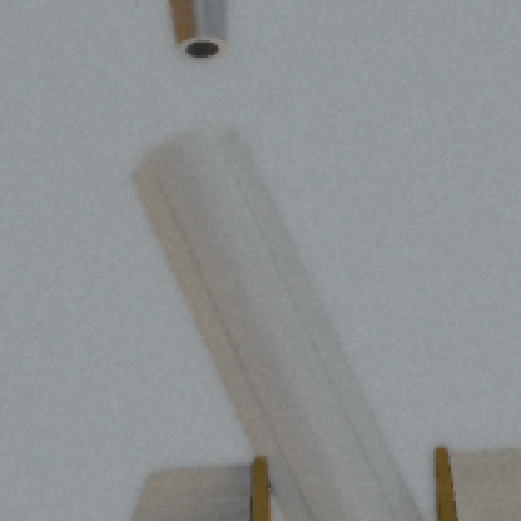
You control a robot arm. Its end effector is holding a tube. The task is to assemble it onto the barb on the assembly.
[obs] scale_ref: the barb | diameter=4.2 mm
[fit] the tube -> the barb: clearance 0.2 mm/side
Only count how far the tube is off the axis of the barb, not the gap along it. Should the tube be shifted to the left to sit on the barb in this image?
No
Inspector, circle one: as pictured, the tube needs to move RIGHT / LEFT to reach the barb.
Right
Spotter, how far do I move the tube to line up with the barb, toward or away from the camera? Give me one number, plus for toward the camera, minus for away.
+3.6 mm
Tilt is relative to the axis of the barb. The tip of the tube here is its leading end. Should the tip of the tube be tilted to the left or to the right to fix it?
The tip should be tilted to the right.
